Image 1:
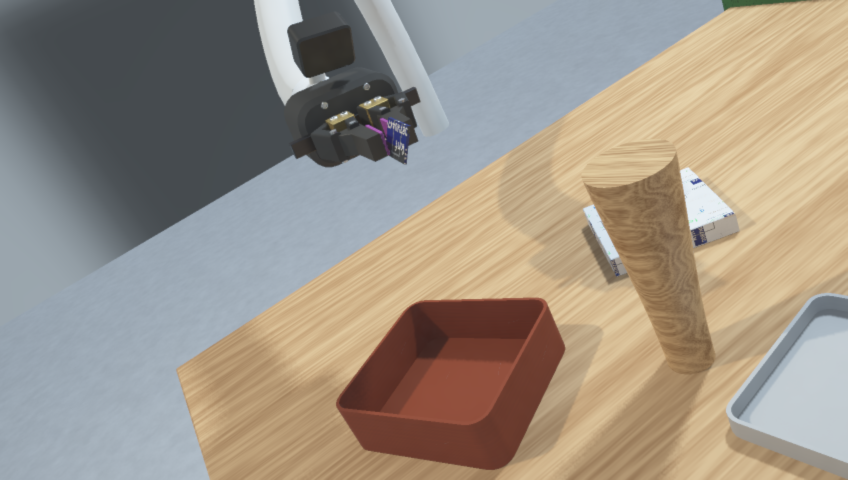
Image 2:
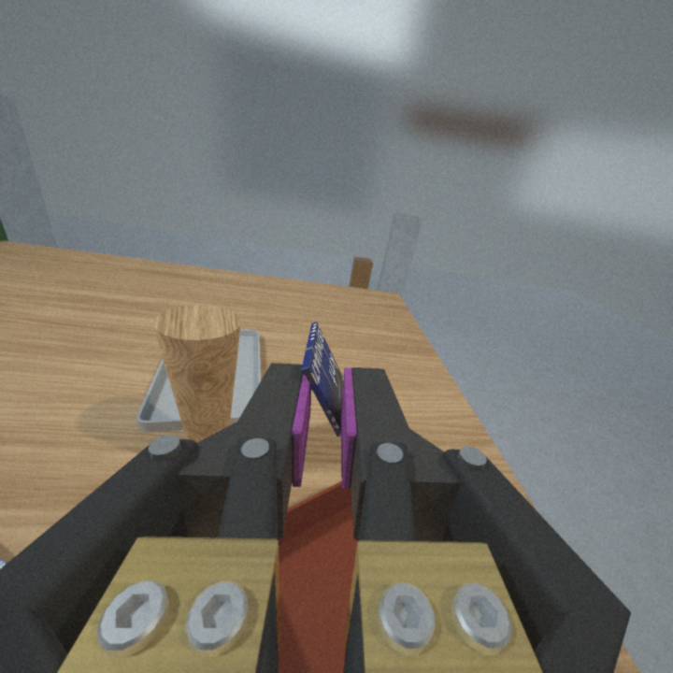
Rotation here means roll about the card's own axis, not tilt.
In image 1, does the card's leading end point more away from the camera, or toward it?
Toward
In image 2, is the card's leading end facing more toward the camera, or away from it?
Away
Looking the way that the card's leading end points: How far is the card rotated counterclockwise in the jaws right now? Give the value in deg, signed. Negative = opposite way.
26
